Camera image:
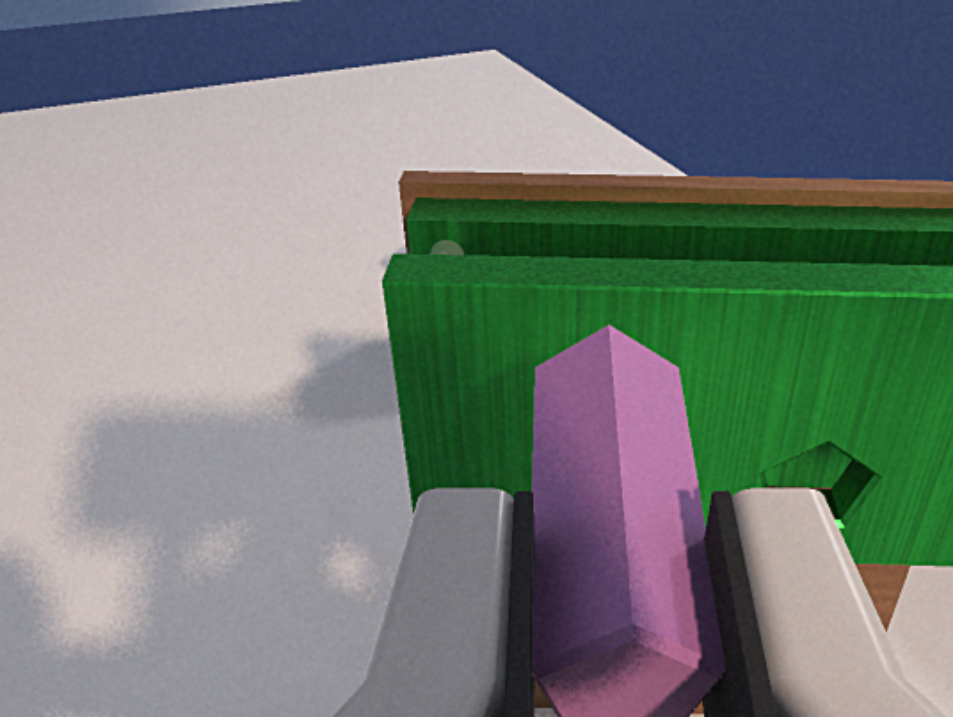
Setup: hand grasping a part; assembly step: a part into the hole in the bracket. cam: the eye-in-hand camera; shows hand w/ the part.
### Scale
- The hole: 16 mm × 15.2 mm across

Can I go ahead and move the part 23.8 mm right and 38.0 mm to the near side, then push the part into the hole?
No. That move goes the wrong way. Tilt the part's tail end 4° to the near side, pivoting on its leading end. Shift the part 23.8 mm right and 38.0 mm to the far side. Then slide it straight in.
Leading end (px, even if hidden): (605, 381)
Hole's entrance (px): (816, 489)
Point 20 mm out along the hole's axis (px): (845, 593)
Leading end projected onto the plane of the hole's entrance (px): (605, 301)
